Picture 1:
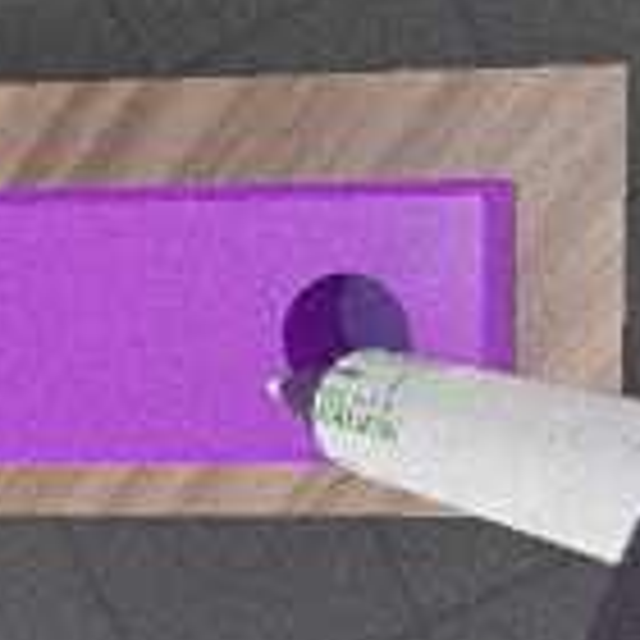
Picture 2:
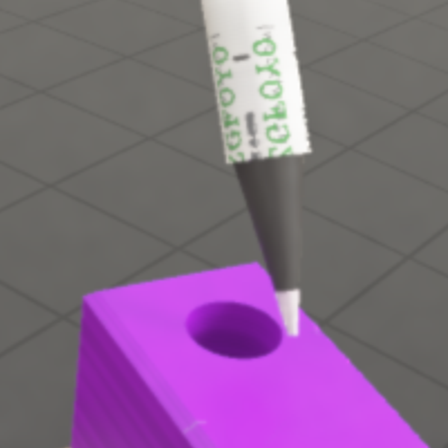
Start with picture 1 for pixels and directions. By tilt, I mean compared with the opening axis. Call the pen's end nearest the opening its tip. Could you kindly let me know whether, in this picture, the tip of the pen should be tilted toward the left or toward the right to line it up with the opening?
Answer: The tip should be tilted toward the right.

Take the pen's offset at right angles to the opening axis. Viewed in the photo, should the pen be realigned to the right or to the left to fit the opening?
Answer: Right

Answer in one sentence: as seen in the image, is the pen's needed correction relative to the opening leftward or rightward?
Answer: Its needed correction is rightward.

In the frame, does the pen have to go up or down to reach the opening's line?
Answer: It has to go up in the frame.

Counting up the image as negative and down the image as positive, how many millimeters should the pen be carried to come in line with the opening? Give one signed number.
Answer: -4 mm
